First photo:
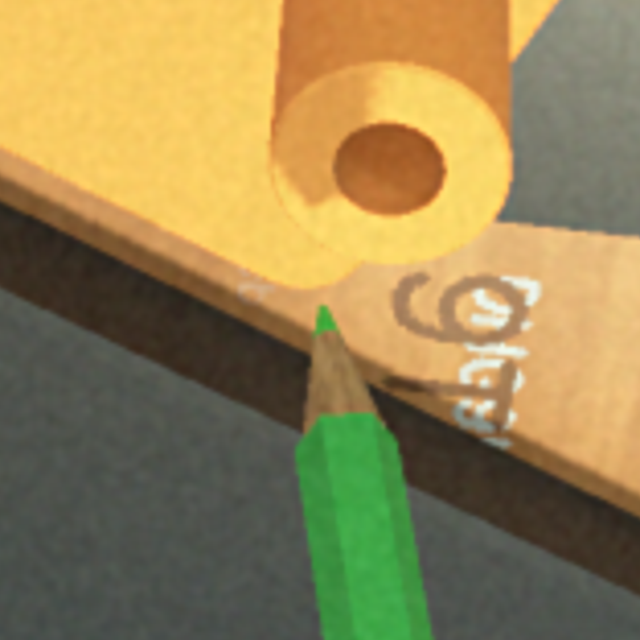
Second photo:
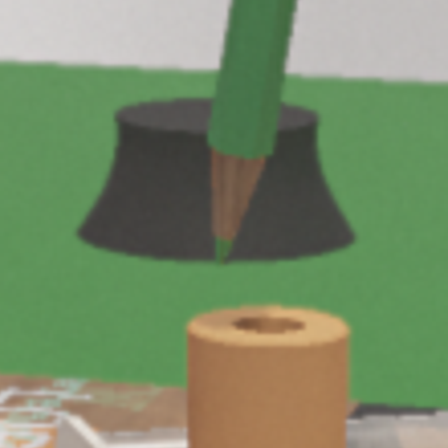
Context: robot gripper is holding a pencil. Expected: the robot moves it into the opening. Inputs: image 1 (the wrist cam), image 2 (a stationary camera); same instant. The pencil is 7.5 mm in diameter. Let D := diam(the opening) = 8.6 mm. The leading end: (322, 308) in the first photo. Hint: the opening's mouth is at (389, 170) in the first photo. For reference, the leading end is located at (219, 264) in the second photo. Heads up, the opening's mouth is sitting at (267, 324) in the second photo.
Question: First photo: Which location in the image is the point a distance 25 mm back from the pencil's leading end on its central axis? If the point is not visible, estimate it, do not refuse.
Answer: (365, 561)

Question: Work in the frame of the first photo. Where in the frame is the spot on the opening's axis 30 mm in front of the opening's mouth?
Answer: (377, 439)

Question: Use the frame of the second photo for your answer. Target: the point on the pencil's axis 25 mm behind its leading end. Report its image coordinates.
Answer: (254, 54)

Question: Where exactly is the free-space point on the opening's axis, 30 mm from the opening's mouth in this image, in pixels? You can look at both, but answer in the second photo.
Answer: (271, 67)

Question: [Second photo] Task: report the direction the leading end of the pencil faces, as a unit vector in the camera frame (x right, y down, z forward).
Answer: [-0.14, 0.96, 0.24]

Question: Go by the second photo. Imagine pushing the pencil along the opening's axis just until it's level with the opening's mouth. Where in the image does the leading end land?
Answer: (219, 335)

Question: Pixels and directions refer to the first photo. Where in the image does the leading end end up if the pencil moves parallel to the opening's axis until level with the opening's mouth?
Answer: (327, 239)

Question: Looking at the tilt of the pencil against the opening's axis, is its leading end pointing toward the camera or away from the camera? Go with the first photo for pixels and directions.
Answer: toward

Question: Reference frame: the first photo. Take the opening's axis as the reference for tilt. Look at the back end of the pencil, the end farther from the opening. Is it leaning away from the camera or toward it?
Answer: Away

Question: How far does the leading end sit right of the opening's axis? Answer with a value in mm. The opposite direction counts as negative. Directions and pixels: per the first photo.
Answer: -4.4

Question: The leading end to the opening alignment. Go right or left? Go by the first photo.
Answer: right

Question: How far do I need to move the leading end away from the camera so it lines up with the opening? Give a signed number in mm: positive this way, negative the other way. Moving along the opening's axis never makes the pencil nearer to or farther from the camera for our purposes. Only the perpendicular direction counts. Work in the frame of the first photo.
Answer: -6.8
